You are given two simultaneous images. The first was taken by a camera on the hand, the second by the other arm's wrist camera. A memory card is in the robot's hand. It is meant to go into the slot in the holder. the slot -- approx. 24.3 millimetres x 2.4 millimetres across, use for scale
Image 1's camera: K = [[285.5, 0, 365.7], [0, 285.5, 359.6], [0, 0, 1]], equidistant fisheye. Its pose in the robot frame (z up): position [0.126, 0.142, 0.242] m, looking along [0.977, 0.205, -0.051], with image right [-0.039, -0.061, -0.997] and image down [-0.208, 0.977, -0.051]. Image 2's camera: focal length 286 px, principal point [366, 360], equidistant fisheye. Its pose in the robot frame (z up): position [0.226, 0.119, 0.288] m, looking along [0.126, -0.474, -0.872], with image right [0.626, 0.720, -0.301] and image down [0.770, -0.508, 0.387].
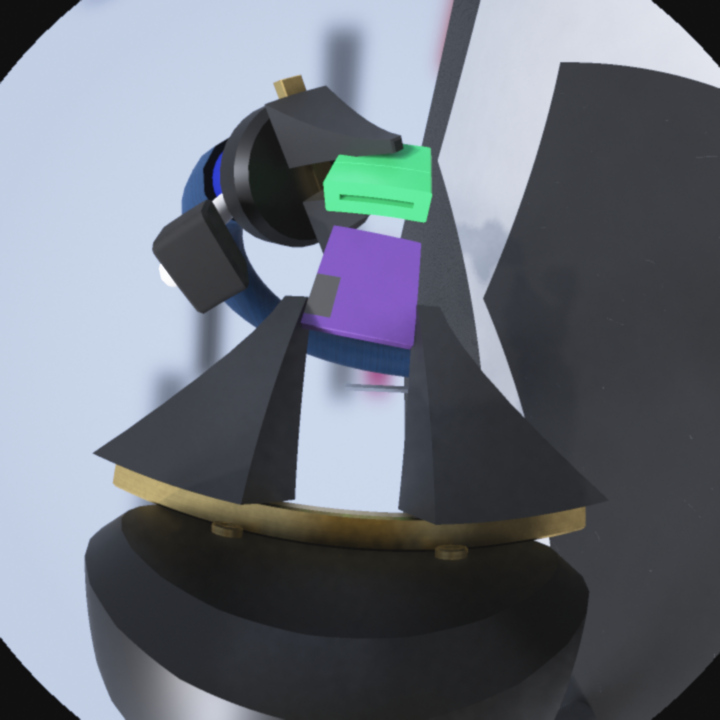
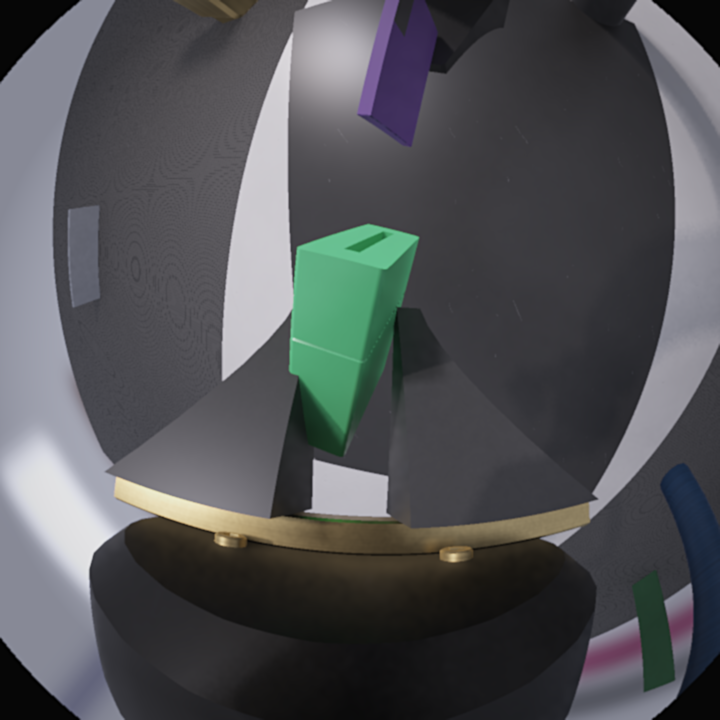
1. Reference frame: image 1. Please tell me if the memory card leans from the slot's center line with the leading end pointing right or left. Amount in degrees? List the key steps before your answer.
Leading end at [377, 235]
30 mm back along its center line: [358, 328]
If it were straight, that would be at [358, 328]
The difference has a component of 0.0 px right
At about 4.71 px/mm, that's 0.0 / 4.71 = 0.0 mm
Its tail end leans asin(0.0 / 30) = 0° that way
Answer: 0°

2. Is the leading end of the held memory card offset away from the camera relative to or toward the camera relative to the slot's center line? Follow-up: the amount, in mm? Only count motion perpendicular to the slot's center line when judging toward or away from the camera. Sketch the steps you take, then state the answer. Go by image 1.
Image 1: leading end at [377, 235], slot at [376, 200]
Image 2: leading end at [389, 133], slot at [374, 239]
Let g be the gap along the axis, d the offset away from image 1's camera, and s the offset to the right in image 1
s ≈ 2.6 mm
In image 1 it looks 9.5 mm out along the axis: 0.57 g + 0.82 d - 0.02 s = 9.5
In image 2 it looks 20.4 mm out along the axis: 0.98 g - 0.06 d + 0.17 s = 20.4
Solving: g = 20.2 mm, d = -2.4 mm
Answer: Toward, 2.4 mm

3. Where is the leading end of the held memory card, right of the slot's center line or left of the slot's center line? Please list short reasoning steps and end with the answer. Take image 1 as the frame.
Leading end at [377, 235], slot at [376, 200]
Gap along the axis ≈ 20.1 mm
Pushed straight in, it lands at [385, 196]
Its miss has a component of 8.2 px right
Scale that way ≈ 3.12 px/mm
Offset = 8.2 / 3.12 = 2.6 mm
Answer: Right

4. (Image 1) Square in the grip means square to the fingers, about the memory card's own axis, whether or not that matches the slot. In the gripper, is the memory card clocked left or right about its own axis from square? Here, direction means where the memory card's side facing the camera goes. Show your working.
Across its leading end, its midline runs from [334, 227] to [420, 245]
Square in the fingers, that would run from [334, 230] to [420, 242]
So it's rolled about 5° right
Answer: Right

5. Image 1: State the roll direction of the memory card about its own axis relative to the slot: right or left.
Right

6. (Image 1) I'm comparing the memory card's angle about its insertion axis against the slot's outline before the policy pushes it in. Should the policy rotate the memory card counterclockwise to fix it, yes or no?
Yes.
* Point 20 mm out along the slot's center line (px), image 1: [366, 239]
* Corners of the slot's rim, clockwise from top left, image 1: [339, 194], [414, 202], [413, 208], [339, 199]
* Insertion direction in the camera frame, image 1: [0.16, -0.90, 0.40]
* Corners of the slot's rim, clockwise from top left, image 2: [343, 248], [383, 231], [394, 233], [359, 252]
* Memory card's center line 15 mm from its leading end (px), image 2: [405, 65]
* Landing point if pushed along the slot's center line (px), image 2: [368, 235]
